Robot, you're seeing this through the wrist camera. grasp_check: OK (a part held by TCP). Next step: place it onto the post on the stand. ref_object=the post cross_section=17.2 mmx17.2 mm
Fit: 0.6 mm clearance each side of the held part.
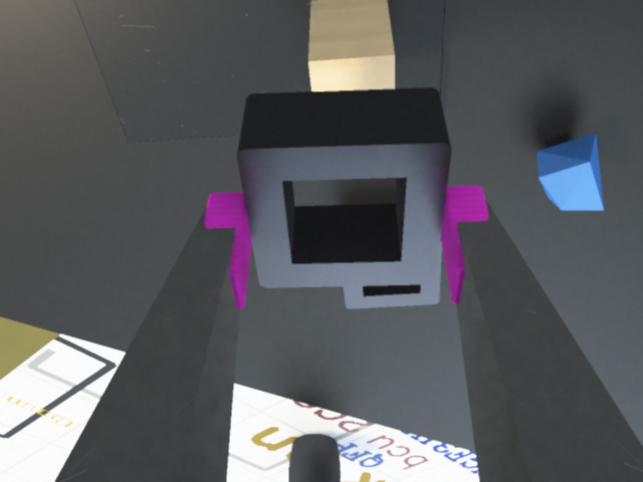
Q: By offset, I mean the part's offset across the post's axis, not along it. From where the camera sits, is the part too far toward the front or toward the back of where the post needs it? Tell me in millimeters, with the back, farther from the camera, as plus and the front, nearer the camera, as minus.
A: -4 mm

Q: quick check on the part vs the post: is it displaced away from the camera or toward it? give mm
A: toward the camera, 4 mm

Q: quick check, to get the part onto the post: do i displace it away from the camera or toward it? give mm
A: away from the camera, 4 mm

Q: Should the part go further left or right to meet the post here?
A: right

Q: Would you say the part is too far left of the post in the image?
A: Yes

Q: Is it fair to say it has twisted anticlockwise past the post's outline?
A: No

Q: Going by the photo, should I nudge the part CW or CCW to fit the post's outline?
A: Nudge it 3° CCW.

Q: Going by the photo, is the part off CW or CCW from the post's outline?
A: It's off 3° CW.
